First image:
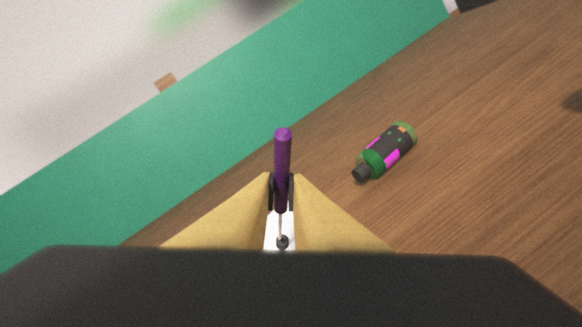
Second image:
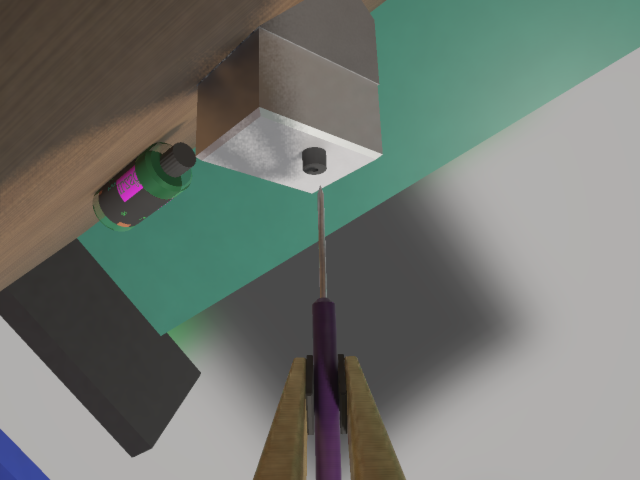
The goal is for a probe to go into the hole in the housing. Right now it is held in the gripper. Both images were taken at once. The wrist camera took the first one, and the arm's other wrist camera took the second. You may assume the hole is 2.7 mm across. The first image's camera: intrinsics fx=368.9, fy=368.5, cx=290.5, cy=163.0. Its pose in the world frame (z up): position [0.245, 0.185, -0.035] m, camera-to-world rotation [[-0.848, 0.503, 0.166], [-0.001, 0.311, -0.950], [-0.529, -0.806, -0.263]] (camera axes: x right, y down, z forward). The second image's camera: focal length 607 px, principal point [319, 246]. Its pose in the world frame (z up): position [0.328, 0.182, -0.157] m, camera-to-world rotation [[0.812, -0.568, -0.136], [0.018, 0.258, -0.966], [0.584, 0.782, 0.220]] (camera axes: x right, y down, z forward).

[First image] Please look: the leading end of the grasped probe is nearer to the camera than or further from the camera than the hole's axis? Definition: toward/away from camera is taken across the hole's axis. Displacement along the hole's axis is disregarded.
Nearer
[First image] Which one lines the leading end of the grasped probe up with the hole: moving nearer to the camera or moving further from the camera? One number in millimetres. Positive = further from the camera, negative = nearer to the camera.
4
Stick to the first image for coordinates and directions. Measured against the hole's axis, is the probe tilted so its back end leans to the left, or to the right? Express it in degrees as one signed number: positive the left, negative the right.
0
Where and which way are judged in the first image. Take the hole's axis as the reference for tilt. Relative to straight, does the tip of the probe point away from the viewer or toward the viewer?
away
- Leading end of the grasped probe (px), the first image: [279, 239]
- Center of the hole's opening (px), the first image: [282, 239]
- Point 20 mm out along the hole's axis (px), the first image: [282, 224]
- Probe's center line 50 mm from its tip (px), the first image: [280, 198]
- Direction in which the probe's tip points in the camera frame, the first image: [-0.04, 0.58, 0.81]
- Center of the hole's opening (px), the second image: [314, 170]
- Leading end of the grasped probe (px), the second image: [320, 185]
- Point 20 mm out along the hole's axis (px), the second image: [316, 225]
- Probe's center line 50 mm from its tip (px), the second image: [324, 337]
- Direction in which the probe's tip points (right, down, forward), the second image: [-0.03, -0.93, 0.36]
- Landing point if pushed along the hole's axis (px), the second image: [319, 164]
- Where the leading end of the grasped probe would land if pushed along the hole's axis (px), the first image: [279, 245]
